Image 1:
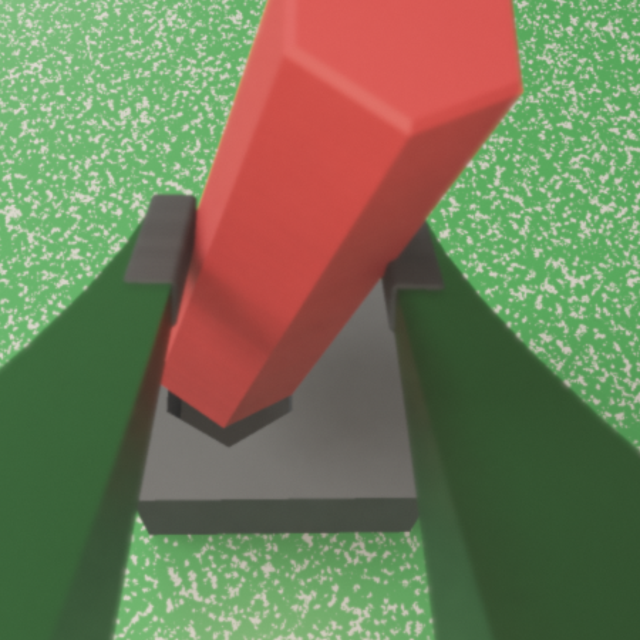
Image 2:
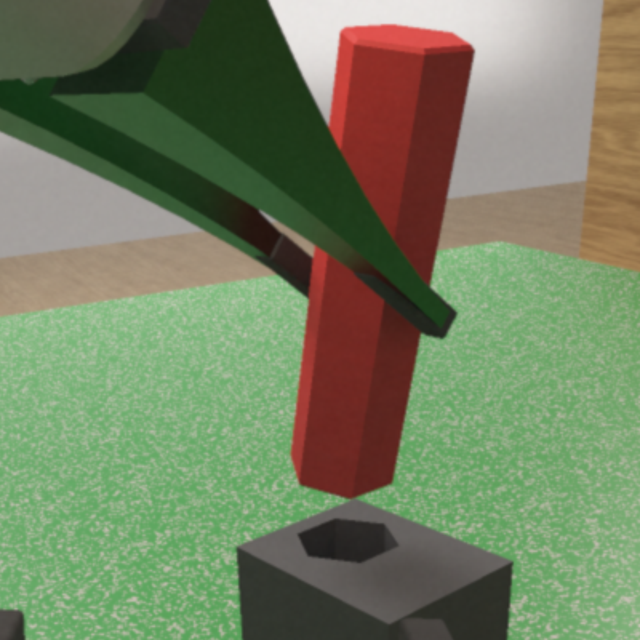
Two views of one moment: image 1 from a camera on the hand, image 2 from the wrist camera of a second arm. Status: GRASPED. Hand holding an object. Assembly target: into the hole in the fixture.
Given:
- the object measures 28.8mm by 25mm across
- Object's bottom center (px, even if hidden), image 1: (227, 352)
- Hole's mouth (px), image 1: (230, 375)
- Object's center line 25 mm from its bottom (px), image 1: (253, 302)
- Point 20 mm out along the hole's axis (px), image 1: (227, 341)
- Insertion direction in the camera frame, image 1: [-0.03, 0.52, 0.85]
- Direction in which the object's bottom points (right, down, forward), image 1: [-0.23, 0.50, 0.83]
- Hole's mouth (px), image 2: (347, 539)
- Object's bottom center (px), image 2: (340, 472)
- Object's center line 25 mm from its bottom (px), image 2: (353, 387)
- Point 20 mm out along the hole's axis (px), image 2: (346, 472)
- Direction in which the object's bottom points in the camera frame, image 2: [-0.06, 0.80, 0.60]
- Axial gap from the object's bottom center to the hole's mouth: 20.9 mm
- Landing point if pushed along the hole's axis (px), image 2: (341, 542)
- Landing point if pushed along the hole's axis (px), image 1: (230, 387)
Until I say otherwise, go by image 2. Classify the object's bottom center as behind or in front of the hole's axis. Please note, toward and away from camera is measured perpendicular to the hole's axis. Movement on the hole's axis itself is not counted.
In front
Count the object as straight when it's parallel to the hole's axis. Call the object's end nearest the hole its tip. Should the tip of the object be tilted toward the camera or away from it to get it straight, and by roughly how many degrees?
Toward the camera, 9°
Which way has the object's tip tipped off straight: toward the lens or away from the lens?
Away from the lens, by 9°.
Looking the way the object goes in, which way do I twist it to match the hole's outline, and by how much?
Counterclockwise, 2°
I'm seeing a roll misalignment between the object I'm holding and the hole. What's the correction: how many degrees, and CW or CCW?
2° CCW
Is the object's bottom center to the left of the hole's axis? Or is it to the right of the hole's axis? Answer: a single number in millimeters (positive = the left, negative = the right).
1.7
